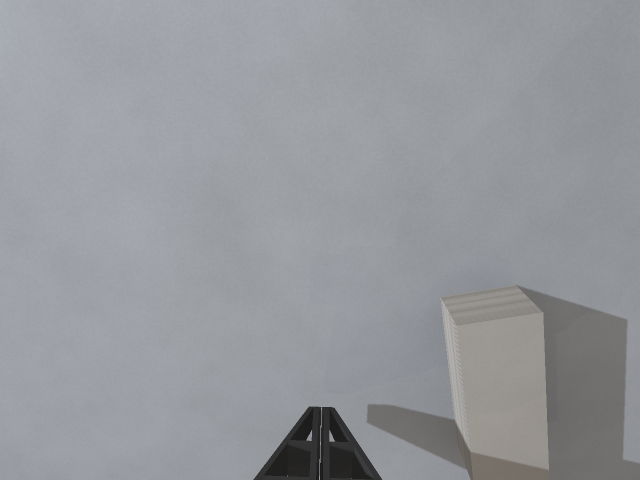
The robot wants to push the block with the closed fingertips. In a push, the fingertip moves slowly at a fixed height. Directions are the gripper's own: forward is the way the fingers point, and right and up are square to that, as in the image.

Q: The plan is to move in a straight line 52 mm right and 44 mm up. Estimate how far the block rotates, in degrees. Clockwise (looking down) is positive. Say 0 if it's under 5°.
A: 25

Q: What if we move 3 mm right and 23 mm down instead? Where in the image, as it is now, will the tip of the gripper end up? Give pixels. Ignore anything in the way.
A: [327, 467]

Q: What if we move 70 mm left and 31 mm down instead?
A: [136, 476]
